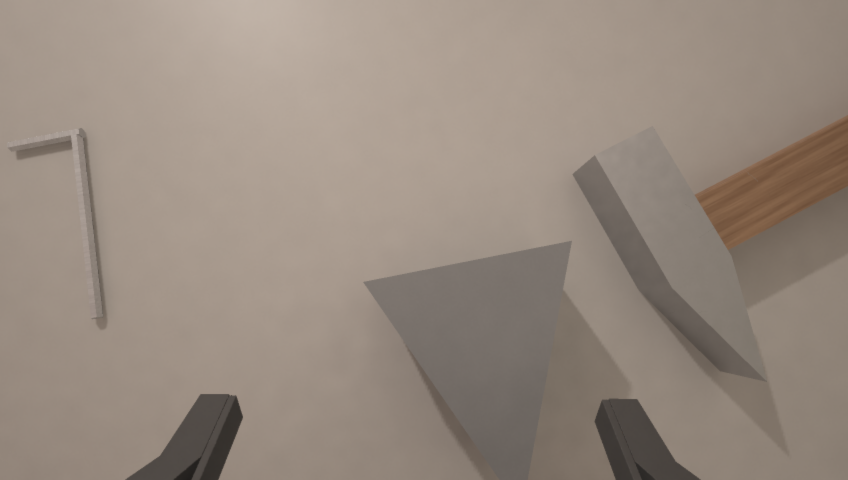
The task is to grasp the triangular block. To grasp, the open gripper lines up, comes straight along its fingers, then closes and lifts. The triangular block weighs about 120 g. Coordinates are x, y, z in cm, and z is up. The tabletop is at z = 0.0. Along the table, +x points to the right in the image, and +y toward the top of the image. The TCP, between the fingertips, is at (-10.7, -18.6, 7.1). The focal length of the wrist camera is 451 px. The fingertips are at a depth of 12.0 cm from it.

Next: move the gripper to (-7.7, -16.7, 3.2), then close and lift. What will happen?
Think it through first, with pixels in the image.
Open fingertips: (370, 325) and (636, 329)
Their height above the table: 3.2 cm
Way in: clear.
The fingers overlap it by 1.9 cm from their tips.
Width at the pads: 5.2 cm
Once gripped, the pads press on it about 25° from head-on.
Weight: about 120 g
Center of mass: (477, 335)
The pads can hold that.
Answer: It's held firmly, and lifts cleanly.

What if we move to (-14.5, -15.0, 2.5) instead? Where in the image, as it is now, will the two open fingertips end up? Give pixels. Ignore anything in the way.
(192, 277) and (444, 280)

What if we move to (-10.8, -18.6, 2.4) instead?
(288, 376) and (545, 380)

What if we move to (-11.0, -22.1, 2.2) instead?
(278, 476) and (541, 479)
